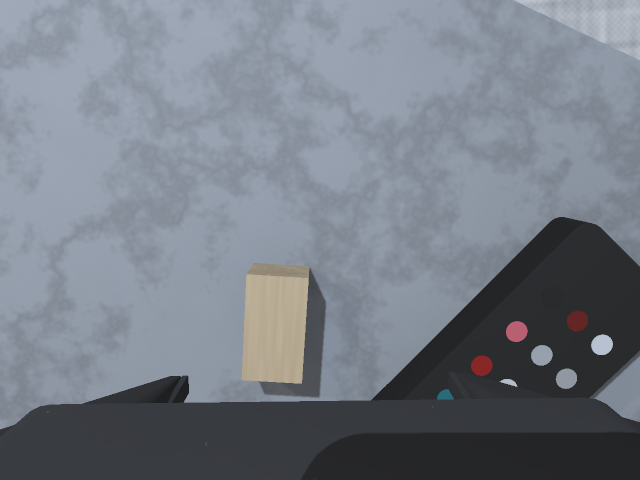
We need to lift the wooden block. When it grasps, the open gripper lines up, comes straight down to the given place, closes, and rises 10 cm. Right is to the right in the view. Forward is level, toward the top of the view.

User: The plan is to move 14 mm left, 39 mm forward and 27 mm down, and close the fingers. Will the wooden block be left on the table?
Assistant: Yes
